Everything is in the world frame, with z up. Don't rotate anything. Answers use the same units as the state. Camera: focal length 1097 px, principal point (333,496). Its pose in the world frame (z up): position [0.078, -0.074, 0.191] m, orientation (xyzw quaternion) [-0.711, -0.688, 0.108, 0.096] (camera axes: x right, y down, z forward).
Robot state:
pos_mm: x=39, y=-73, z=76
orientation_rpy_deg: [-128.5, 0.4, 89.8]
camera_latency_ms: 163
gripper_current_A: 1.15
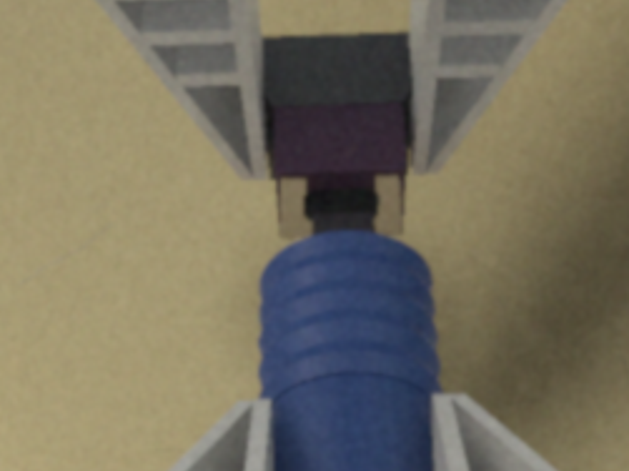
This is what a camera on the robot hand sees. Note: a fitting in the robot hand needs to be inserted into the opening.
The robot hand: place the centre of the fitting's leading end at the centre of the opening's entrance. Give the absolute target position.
x=36, y=-73, z=75

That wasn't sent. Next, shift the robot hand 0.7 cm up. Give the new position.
x=39, y=-73, z=83
